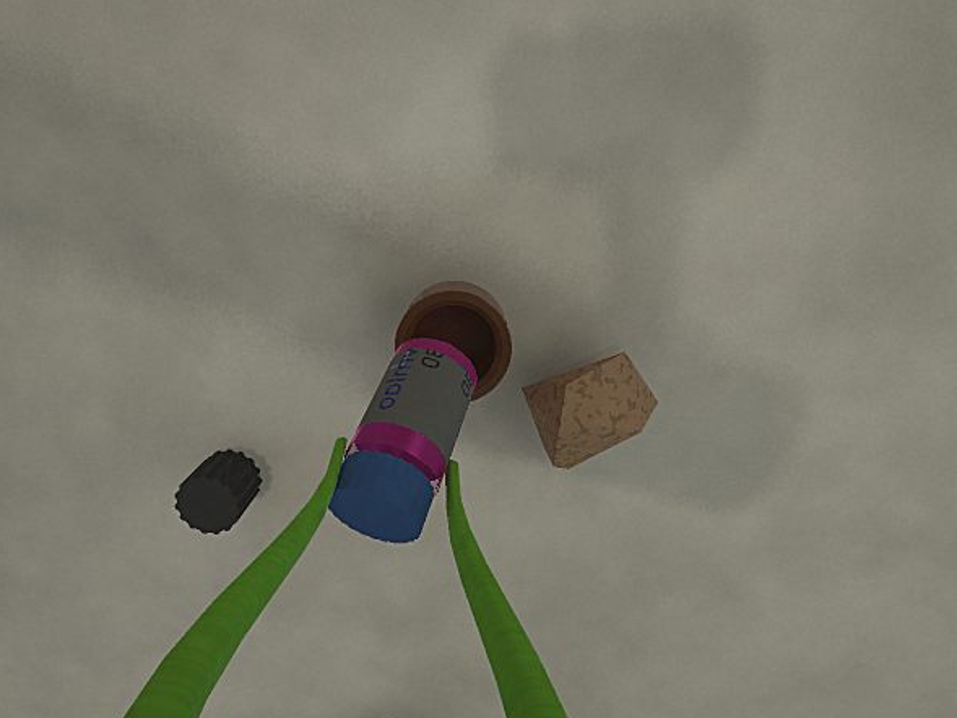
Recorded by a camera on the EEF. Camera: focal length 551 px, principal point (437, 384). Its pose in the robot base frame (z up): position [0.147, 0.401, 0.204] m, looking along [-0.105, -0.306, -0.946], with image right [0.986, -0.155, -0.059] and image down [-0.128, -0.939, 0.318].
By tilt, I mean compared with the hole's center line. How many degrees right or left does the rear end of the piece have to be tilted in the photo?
10° right.
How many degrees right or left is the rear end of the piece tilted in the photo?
10° left.
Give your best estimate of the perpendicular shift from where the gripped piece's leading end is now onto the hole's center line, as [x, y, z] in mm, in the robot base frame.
[5.5, 3.1, 0.0]
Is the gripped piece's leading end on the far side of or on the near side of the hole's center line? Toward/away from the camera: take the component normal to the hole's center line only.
Far side
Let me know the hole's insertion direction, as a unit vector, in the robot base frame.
[0.00, 0.00, -1.00]
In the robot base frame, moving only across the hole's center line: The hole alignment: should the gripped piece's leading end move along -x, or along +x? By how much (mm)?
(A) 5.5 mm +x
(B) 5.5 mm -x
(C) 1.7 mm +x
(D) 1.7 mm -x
A
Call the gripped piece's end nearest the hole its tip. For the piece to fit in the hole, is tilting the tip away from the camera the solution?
Yes
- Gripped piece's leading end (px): (436, 366)
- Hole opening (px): (452, 349)
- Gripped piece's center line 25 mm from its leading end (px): (412, 424)
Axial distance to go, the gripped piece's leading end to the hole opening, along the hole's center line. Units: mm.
Can't tell exactly when looking along the axis: roughly 0 to 10 mm. A side view would settle it.
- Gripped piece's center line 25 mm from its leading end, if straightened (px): (431, 390)
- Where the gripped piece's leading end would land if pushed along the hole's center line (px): (437, 360)
